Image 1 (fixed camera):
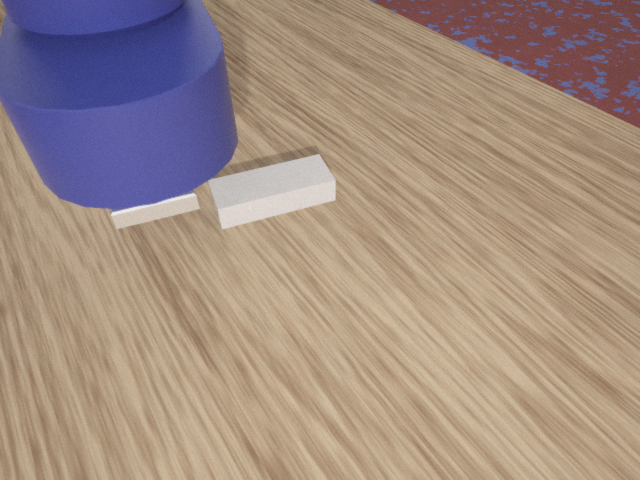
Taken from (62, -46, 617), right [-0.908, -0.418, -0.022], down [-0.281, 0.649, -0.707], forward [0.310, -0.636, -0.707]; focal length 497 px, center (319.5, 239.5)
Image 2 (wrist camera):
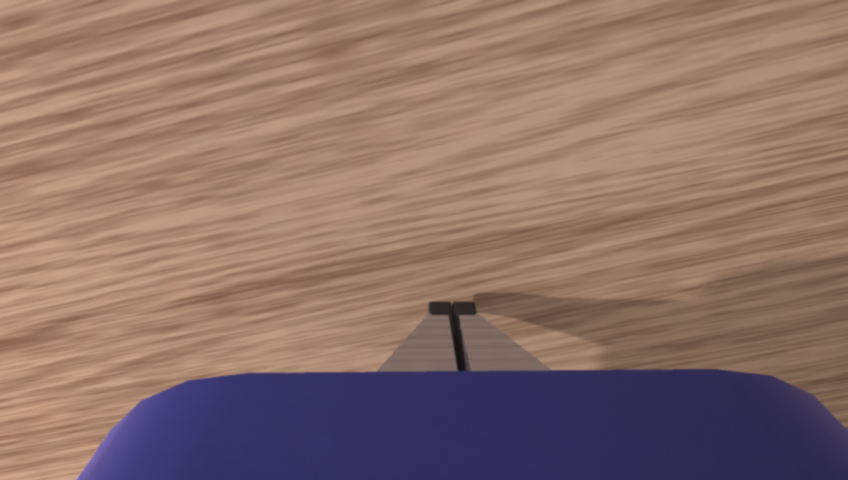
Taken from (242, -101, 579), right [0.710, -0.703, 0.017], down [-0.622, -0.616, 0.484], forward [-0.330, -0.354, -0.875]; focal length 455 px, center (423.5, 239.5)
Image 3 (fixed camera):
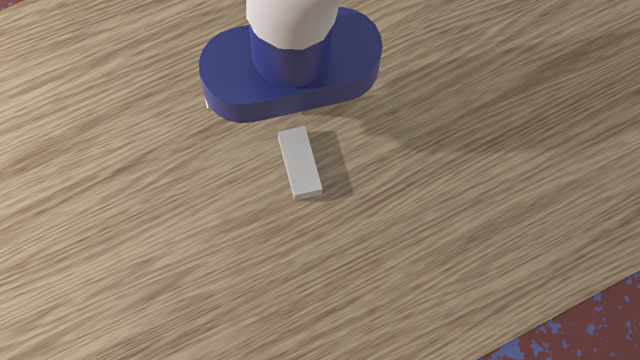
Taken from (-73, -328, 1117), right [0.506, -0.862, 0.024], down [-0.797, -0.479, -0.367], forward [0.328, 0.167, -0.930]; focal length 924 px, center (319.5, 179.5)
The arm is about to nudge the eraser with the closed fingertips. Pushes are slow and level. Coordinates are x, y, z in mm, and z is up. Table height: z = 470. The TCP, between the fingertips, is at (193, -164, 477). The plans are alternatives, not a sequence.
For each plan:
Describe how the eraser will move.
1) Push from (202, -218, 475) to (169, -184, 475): It slides, and turns counterclockwise by about 30° (seen from above).
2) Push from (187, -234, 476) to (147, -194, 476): It slides, and turns clockwise by about 40° (seen from above).
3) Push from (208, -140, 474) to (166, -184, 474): It slides along with almost no turn.
